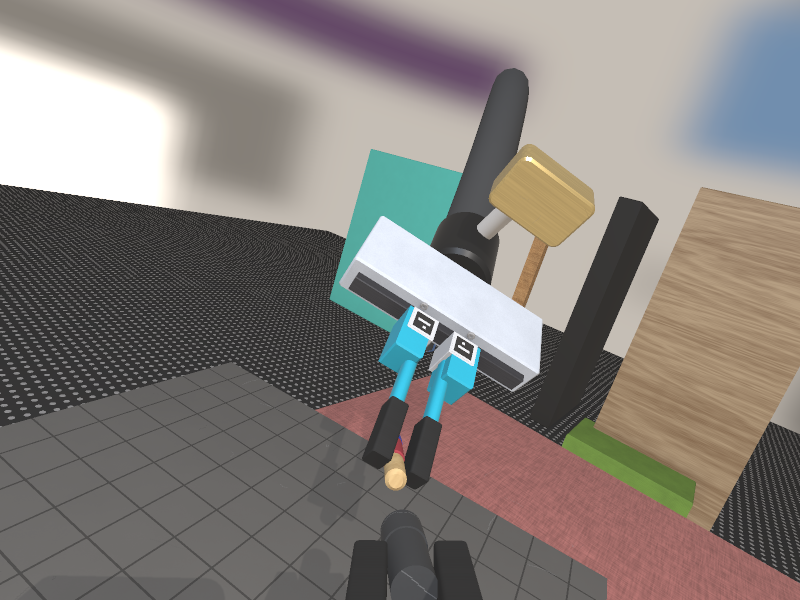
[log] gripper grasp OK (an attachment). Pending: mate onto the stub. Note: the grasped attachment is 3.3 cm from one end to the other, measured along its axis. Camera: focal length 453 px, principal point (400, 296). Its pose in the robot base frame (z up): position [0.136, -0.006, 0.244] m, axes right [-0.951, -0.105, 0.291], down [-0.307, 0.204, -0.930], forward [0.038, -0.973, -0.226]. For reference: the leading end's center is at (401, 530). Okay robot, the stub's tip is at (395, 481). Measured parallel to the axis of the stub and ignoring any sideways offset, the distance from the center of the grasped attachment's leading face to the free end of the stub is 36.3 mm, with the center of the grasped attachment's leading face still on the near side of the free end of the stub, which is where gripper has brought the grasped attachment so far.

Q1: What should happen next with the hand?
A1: Tilt the attachment's back end 3° left, pivoting on its leading end. Shift the attachment 2 mm closer to the camera. Then guide it straight on.
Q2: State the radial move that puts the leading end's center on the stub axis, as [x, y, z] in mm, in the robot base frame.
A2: [0.9, -0.5, 2.1]
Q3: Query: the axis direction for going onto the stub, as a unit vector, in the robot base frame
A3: [0.09, -0.97, -0.24]
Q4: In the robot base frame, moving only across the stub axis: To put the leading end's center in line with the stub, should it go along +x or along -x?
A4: +x
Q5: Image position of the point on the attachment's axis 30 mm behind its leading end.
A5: (413, 582)
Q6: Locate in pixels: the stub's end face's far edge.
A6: (396, 488)
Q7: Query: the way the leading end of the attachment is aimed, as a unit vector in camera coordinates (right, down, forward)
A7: [-0.11, 0.02, 0.99]
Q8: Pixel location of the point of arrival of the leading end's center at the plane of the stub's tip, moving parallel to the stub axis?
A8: (396, 486)
